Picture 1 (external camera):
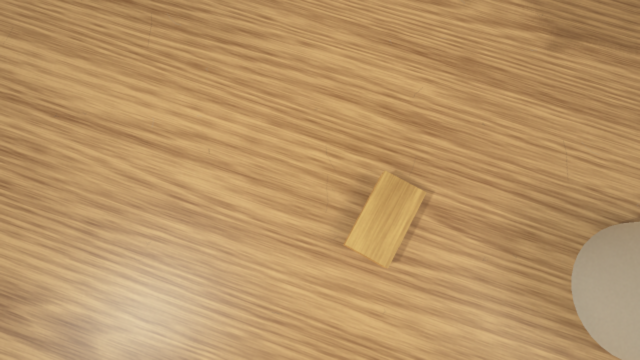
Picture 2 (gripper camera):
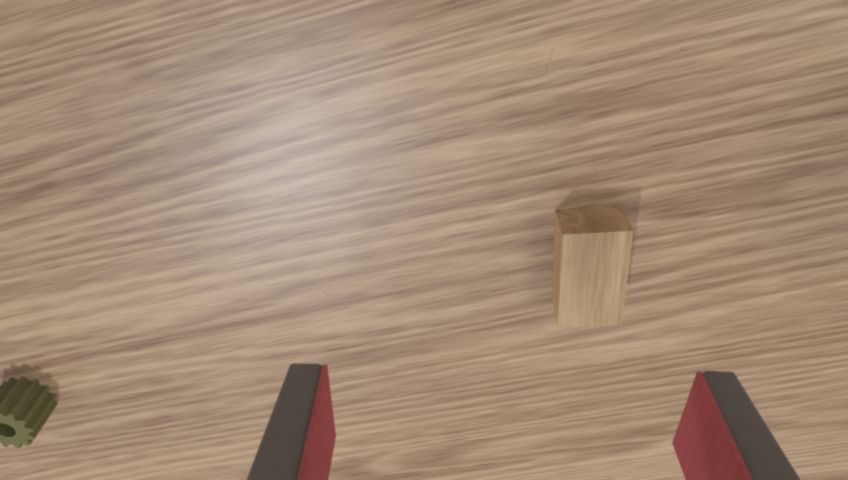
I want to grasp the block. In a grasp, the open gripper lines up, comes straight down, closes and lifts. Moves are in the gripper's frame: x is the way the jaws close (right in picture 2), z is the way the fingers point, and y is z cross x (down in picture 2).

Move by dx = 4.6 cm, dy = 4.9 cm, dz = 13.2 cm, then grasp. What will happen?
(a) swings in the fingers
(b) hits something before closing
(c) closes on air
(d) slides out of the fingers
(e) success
e

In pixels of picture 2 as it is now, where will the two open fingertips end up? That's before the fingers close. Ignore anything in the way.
(524, 213) and (661, 215)
